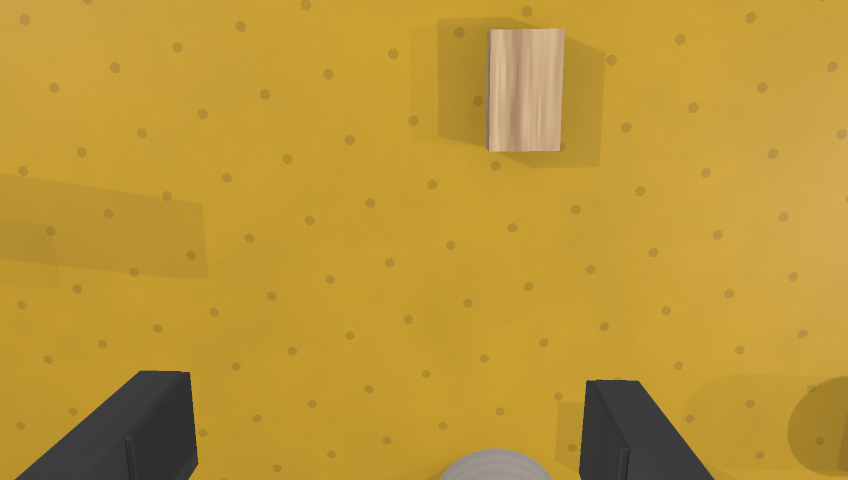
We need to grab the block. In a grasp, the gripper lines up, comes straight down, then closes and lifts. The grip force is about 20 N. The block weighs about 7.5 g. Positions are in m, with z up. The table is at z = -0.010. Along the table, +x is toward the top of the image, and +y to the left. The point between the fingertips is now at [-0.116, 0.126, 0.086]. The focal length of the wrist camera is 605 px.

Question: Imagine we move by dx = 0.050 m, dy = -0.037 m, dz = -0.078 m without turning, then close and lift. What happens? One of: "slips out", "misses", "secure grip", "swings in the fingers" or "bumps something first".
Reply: misses

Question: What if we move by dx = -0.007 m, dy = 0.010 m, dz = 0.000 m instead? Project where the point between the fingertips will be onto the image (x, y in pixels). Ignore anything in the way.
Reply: [344, 450]

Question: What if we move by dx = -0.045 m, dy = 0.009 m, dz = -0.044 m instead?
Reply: [371, 479]

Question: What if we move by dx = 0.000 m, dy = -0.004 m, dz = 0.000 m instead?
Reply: [406, 422]

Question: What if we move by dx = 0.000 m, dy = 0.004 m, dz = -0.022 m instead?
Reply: [376, 376]
